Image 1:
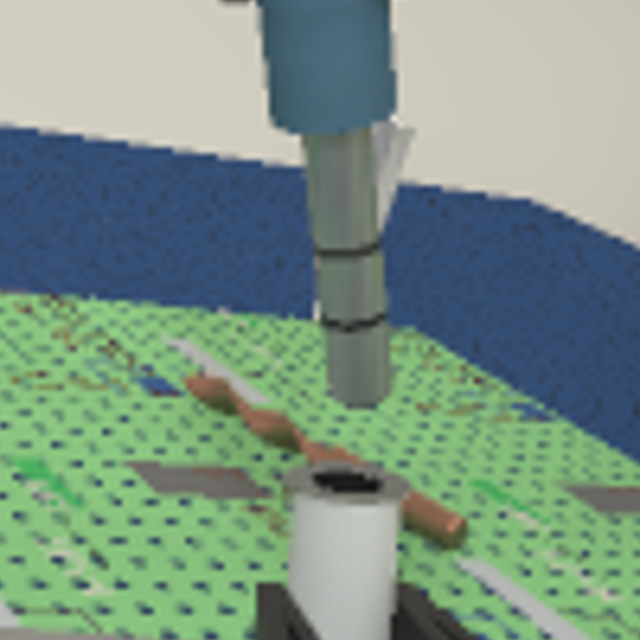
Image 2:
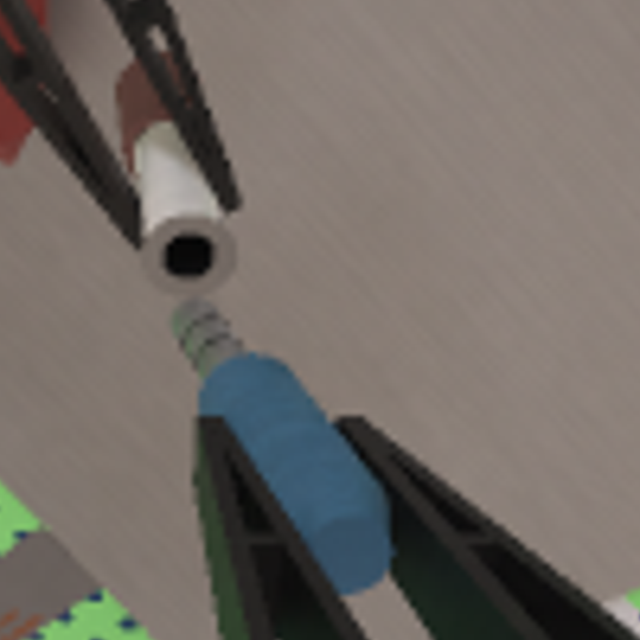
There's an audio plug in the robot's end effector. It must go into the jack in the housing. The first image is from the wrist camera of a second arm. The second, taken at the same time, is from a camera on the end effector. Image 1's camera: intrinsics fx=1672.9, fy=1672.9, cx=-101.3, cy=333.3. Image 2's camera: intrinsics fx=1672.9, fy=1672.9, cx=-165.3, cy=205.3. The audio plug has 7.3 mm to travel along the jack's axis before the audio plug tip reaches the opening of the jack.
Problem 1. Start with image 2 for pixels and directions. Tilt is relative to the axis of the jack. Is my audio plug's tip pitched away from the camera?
Yes.
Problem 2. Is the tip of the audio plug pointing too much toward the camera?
No
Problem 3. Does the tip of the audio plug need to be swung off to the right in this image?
Yes.
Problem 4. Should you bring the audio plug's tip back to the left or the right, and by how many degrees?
The right, 8°
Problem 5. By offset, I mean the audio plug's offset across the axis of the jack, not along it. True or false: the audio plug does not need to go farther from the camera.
True
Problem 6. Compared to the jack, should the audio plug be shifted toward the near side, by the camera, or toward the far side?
Toward the near side, 5 mm.
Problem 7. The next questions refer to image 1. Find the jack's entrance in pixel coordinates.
(347, 482)
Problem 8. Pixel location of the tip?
(362, 398)
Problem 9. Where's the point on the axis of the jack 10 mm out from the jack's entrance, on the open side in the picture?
(354, 385)
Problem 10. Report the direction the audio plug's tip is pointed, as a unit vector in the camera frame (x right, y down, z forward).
[0.20, 0.90, 0.39]
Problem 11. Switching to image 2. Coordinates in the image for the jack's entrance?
(188, 256)
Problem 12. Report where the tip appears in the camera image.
(194, 319)
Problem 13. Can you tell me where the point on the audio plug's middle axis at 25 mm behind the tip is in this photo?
(239, 387)
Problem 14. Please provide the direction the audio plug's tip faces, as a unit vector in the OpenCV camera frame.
[0.01, -0.24, 0.97]
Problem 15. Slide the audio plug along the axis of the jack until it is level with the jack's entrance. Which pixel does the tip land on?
(188, 290)
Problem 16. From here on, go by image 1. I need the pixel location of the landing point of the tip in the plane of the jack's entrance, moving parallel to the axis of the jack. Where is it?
(357, 467)
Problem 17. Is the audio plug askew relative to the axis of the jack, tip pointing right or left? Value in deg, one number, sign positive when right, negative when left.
8
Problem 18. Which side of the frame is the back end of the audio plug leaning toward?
Left
